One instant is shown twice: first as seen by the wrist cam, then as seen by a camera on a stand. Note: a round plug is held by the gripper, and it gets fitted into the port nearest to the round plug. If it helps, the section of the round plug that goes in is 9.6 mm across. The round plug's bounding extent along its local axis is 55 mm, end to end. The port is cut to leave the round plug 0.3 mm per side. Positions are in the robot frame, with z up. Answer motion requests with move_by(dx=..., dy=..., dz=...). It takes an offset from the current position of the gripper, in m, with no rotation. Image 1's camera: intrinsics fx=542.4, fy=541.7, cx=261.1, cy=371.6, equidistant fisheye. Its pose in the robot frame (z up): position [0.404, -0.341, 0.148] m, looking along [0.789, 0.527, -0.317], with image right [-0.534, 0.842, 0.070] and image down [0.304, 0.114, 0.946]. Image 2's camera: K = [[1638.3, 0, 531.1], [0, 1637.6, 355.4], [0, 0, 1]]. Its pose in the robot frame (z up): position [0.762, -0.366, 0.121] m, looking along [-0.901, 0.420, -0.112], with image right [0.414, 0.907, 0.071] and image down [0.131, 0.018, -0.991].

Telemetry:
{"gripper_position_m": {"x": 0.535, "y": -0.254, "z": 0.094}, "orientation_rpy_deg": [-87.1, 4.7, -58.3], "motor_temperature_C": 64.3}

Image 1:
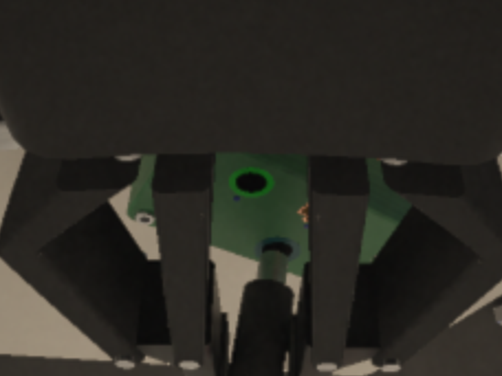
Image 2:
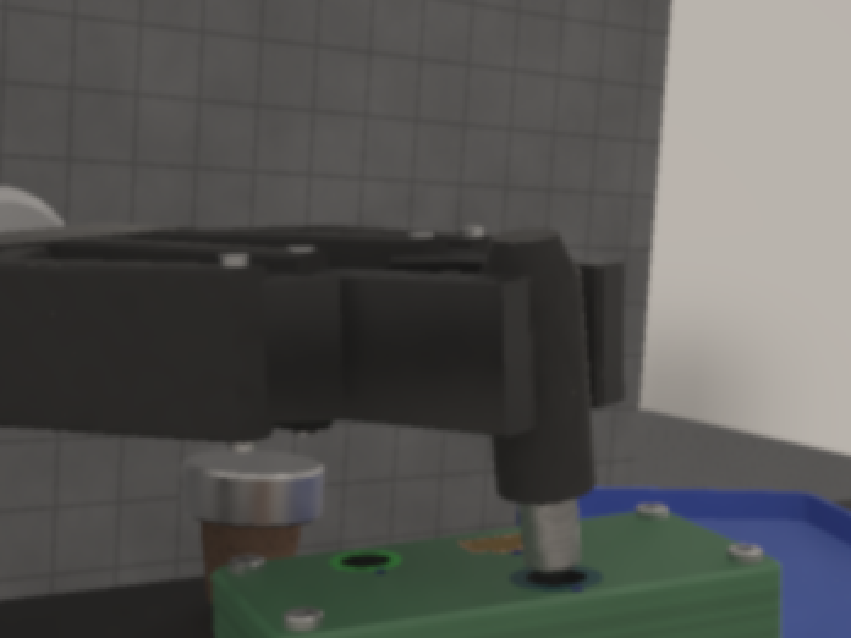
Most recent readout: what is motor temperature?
64.3 C
